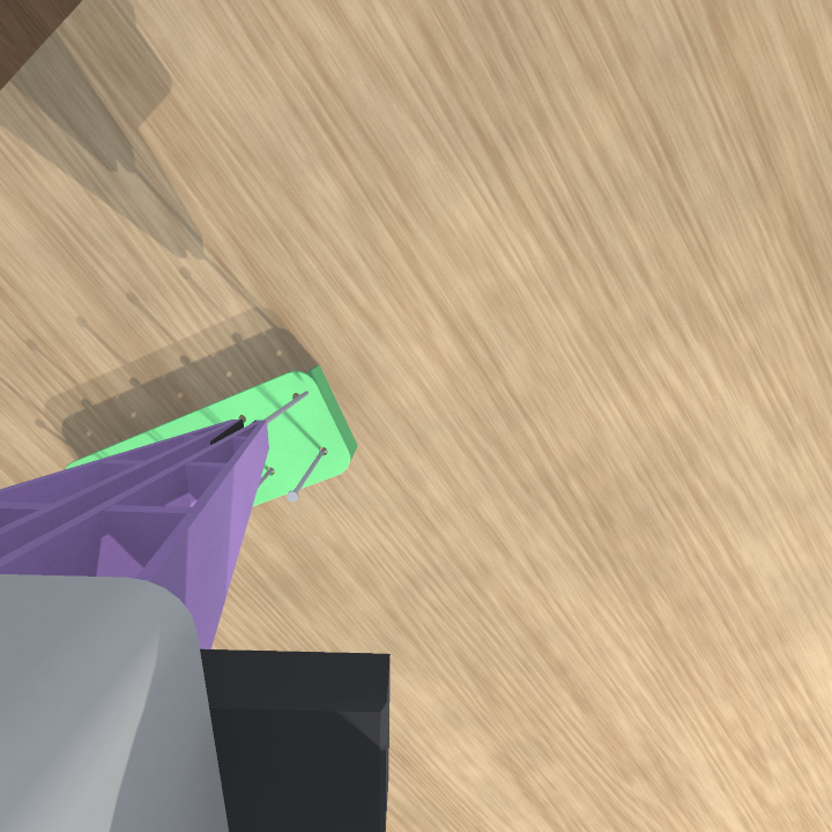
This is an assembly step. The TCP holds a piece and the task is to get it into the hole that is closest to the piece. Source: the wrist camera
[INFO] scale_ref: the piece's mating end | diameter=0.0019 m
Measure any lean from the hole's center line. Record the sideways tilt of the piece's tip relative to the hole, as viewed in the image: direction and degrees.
Right, 3°
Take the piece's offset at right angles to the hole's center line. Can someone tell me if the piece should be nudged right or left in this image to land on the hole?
It should be nudged left.
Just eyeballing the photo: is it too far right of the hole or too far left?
It's too far right.
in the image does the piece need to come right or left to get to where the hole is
left
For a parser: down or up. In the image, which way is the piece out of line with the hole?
up
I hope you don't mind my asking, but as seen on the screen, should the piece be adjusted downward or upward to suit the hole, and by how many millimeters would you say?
Downward, 4 mm
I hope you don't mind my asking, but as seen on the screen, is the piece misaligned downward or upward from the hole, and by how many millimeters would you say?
Upward, 4 mm
